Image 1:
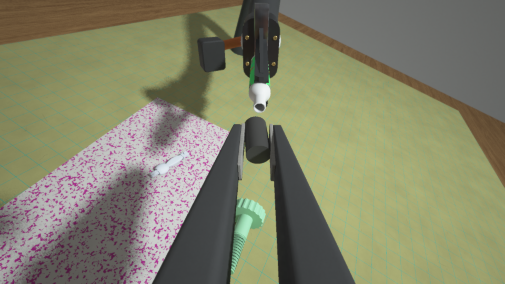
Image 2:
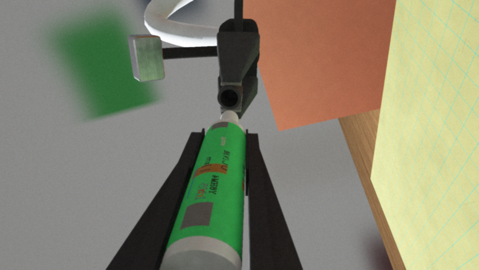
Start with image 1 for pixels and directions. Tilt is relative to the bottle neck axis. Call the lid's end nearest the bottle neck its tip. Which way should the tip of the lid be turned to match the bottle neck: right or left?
Right
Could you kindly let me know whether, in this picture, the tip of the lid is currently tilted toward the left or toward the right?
The tip is tilted toward the left.
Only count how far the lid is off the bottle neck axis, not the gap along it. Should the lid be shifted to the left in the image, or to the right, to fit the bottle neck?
It should be shifted to the right.
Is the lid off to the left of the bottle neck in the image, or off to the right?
It's off to the left.
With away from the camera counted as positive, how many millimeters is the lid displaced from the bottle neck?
-2.2 mm
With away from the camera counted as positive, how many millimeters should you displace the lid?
2.2 mm
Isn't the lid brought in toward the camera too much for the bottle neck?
Yes
